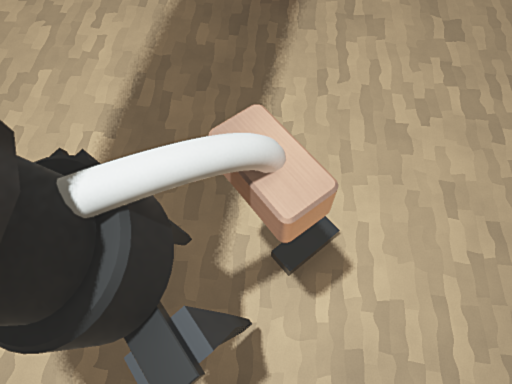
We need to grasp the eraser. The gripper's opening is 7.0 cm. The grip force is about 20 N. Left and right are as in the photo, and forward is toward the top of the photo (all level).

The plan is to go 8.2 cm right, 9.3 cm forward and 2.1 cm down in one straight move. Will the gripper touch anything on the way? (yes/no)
no
